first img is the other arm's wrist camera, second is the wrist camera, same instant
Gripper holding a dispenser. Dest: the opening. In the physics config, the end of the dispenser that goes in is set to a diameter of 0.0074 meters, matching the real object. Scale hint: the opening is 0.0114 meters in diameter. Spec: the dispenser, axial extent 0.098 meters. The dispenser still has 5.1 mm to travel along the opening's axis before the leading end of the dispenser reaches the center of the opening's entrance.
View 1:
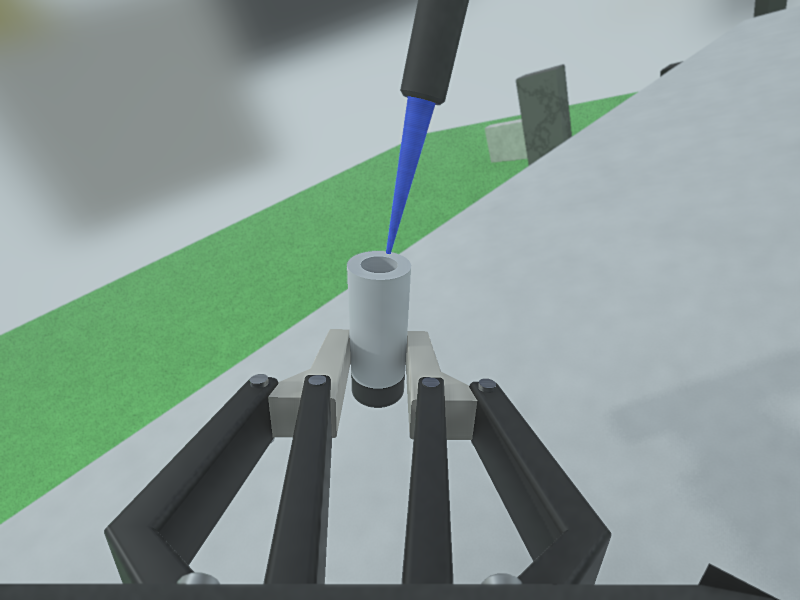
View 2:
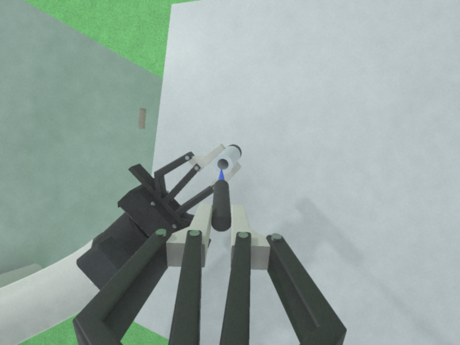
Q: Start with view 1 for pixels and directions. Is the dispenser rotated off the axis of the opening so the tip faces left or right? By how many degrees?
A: left, 11 degrees

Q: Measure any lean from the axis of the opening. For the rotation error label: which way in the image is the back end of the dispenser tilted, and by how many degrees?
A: Right, 11°

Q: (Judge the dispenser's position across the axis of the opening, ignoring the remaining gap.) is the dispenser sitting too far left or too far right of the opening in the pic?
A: too far right

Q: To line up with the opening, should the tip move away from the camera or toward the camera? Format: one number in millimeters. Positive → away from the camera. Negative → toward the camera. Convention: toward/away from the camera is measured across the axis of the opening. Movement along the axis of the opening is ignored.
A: 3

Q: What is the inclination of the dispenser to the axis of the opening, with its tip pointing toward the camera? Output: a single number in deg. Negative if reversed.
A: 10
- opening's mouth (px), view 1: (379, 264)
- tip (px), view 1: (388, 253)
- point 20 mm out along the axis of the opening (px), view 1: (379, 200)
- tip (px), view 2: (221, 169)
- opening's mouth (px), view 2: (222, 164)
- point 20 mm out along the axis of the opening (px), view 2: (217, 170)
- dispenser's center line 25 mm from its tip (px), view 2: (221, 178)
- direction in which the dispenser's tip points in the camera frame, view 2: [-0.04, -0.35, 0.94]
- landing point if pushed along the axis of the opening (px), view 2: (222, 168)
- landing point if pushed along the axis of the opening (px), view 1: (387, 268)
